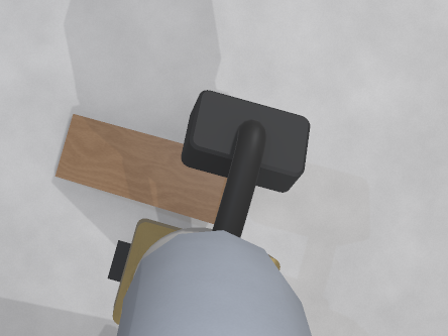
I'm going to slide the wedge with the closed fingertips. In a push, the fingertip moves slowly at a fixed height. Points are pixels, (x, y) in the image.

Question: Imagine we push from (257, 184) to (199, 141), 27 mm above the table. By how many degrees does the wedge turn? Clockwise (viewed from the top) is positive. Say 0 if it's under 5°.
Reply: -23
